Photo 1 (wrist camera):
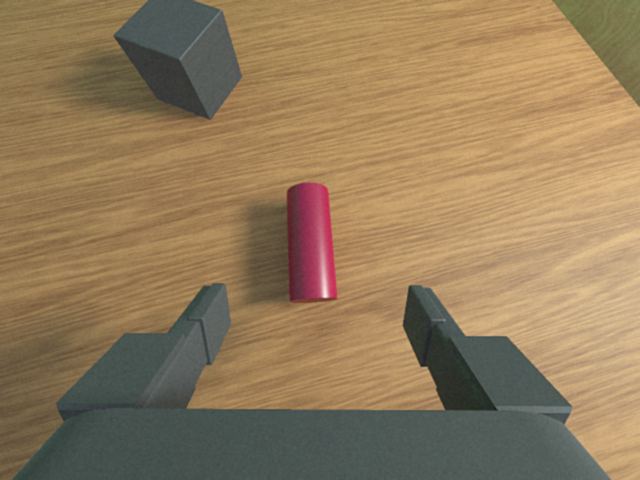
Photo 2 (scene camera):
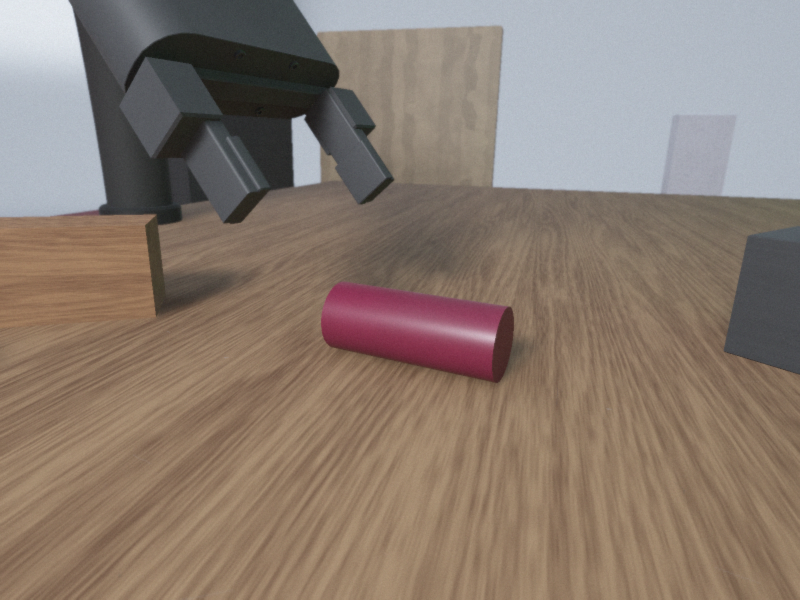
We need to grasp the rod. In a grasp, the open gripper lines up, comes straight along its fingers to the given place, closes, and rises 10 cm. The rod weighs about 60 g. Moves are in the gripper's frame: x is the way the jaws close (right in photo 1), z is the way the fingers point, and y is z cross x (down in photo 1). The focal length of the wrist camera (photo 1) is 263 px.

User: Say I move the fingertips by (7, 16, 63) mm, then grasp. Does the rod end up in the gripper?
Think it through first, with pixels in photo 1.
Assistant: Open fingertips: (269, 270) and (384, 271)
Their height above the table: 13 mm
Way in: clear.
The fingers overlap it by 28 mm from their tips.
Width at the pads: 36 mm
Once gripped, the pads press on it head-on.
Weight: about 60 g
Center of mass: (310, 243)
The pads can hold that.
Answer: Yes.
